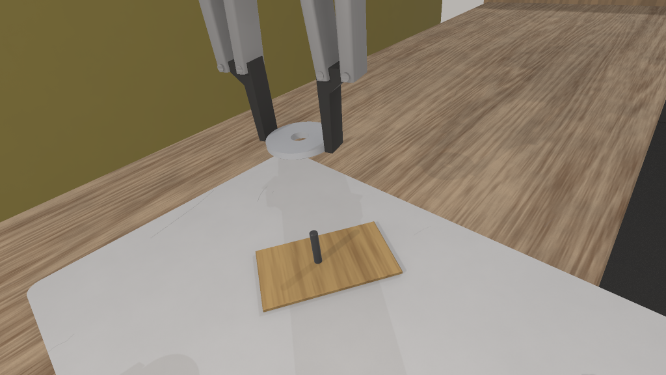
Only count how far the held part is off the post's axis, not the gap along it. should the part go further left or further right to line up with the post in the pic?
further left

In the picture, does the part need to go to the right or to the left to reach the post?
It needs to go to the left.

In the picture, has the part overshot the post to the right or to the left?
It has overshot to the right.
